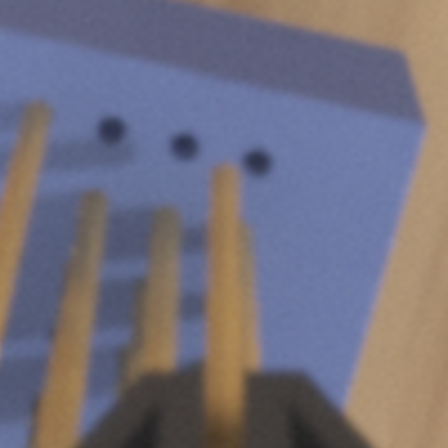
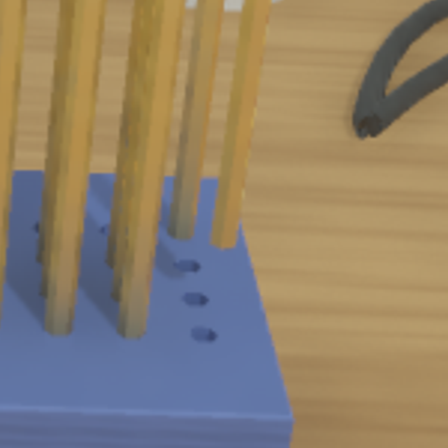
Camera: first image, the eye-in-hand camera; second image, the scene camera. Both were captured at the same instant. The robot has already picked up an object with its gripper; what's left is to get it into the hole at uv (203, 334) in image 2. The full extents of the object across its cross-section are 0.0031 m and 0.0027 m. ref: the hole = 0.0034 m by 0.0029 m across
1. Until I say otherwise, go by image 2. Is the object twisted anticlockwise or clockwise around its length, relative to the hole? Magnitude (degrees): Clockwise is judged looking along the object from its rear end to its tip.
Hard to tell from this view: probably between 1 degree anticlockwise and 36 degrees anticlockwise. A closer look or another angle would help.
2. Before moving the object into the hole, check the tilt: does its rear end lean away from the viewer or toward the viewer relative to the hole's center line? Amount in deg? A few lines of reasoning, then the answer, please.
Tip at [222, 243]
20 mm back along its center line: [246, 75]
If it were straight, that would be at [246, 75]
The difference has a component of 0.6 px away from the viewer
At about 4.07 px/mm, that's 0.6 / 4.07 = 0.1 mm
Its rear end leans asin(0.1 / 20) = 0° that way
So: 0 degrees
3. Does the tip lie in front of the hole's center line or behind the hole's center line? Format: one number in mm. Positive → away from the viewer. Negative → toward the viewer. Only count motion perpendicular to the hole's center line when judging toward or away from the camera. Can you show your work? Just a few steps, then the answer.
Image 2: tip at [222, 243], hole at [203, 334]
Image 1: tip at [224, 176], hole at [257, 163]
Let g be the gap along the axis, d the offset away from image 2's camera, and s the offset to the right in image 2
s ≈ 0.8 mm
In image 2 it looks 10.0 mm out along the axis: 0.86 g + 0.52 d = 10.0
In image 1 it looks -3.2 mm across the axis (right is positive): -0.88 d + 0.47 s = -3.2
Solving: g = 9.2 mm, d = 4.1 mm
So: 4.1
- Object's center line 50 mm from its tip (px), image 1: [224, 432]
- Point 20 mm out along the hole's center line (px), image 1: [261, 243]
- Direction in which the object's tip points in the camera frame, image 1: [0.00, -0.32, 0.95]
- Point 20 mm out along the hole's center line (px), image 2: [225, 172]
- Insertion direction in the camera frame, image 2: [-0.07, 0.84, 0.54]
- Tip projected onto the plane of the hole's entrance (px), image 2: [212, 317]
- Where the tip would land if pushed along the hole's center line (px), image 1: [224, 141]
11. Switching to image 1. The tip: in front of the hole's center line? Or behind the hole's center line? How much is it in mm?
In front, 2.5 mm
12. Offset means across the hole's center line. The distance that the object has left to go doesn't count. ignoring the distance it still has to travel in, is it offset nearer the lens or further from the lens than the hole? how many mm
nearer the lens, 2.5 mm
